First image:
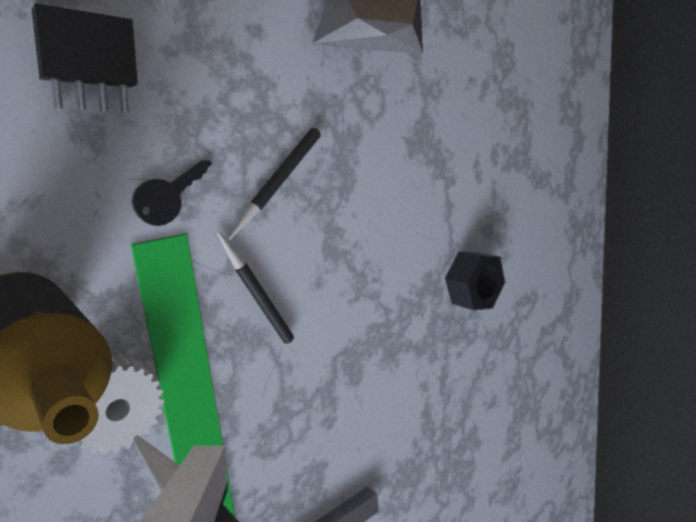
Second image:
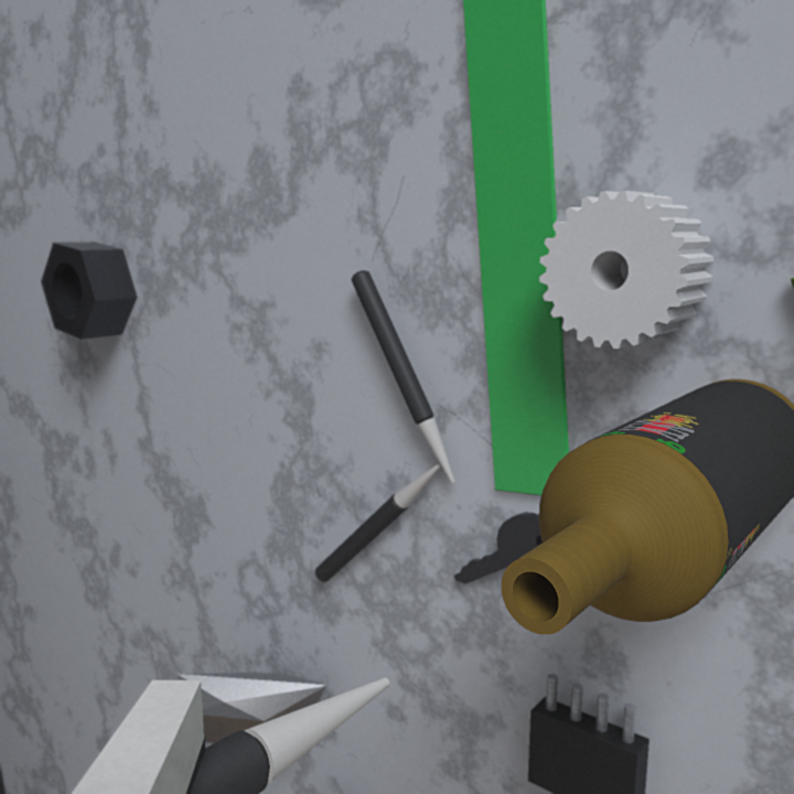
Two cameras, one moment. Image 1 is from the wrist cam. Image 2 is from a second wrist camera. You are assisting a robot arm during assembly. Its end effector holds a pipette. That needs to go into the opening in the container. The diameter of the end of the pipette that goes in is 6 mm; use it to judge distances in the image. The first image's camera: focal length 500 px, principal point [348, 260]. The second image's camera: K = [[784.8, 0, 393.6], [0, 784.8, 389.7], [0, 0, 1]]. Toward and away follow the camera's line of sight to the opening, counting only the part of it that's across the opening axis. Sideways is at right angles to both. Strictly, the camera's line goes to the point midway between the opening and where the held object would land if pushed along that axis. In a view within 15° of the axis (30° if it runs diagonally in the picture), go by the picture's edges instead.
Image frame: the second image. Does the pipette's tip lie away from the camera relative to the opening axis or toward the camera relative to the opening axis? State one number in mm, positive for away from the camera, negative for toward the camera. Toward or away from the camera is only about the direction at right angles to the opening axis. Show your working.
The second image: tip at [386, 682], opening at [535, 596]
The first image: tip at [136, 437], opening at [71, 420]
Let g be the gap along the axis, d the offset away from the second image's camera, and s the offset downward in the second image
s ≈ -2.3 mm
In the second image it looks 22.0 mm out along the axis: 0.6 g + 0.8 d + 0.01 s = 22.0
In the first image it looks 9.1 mm out along the axis: 0.45 g - 0.46 d - 0.77 s = 9.1
Solving: g = 25.1 mm, d = 8.7 mm
So: 8.7
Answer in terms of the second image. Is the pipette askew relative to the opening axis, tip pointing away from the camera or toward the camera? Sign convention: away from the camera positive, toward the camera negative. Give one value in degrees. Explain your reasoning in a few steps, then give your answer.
Tip at [386, 682]
20 mm back along its center line: [263, 753]
If it were straight, that would be at [270, 763]
The difference has a component of 2.3 px away from the camera
At about 5.21 px/mm, that's 2.3 / 5.21 = 0.4 mm
Its rear end leans asin(0.4 / 20) = 1° that way, so its tip points toward the camera
So: -1
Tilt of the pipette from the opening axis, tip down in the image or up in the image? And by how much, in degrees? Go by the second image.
4 degrees down
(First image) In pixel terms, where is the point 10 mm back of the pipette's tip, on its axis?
[156, 461]
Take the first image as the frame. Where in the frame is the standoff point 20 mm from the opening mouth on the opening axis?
[91, 460]
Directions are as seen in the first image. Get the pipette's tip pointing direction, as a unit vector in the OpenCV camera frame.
[-0.67, -0.18, 0.72]
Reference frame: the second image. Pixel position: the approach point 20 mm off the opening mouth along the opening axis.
[458, 653]
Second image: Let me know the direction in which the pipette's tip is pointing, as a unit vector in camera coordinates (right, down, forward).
[0.67, -0.12, 0.73]
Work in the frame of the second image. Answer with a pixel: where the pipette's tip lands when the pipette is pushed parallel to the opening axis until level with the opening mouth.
[489, 609]
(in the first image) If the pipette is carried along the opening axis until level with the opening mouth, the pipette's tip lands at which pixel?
[105, 392]
